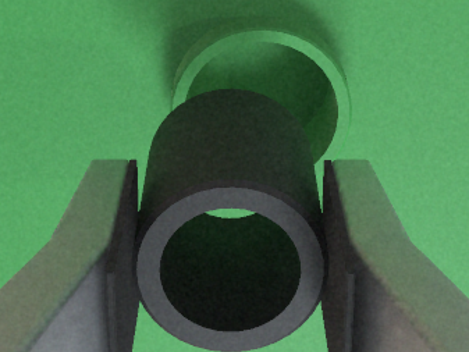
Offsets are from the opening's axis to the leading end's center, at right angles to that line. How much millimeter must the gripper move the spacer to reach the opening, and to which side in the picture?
4.8 mm to the right

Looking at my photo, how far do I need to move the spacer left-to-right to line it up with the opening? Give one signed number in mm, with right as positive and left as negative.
+4.8 mm

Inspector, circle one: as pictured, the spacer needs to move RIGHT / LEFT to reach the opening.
Right
